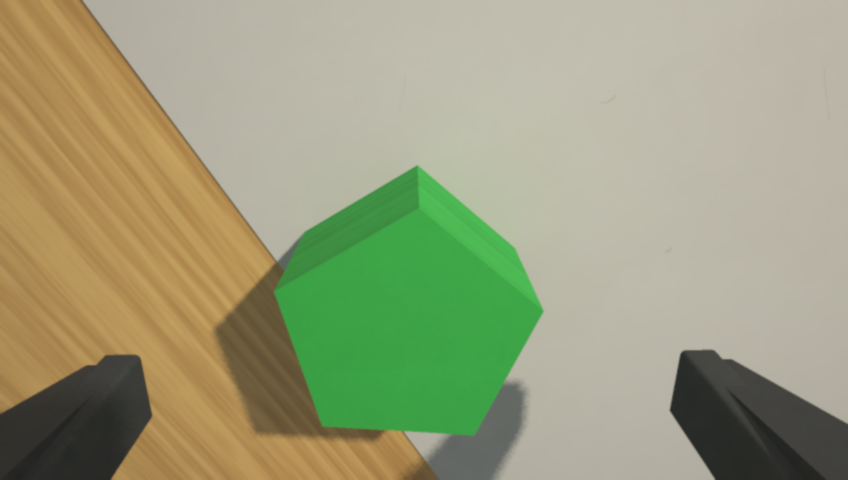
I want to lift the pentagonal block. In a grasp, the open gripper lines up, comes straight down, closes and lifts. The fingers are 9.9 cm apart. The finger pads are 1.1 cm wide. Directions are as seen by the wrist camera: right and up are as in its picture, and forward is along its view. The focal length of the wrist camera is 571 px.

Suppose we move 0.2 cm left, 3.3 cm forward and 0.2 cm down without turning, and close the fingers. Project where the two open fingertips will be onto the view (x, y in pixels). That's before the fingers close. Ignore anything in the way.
(203, 359) and (606, 356)

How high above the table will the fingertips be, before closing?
1.2 cm

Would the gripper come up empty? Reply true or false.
false

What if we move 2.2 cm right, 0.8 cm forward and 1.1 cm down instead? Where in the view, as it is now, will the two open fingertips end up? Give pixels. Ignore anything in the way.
(279, 430) and (766, 424)

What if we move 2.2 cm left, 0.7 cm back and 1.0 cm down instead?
(3, 455) and (567, 448)
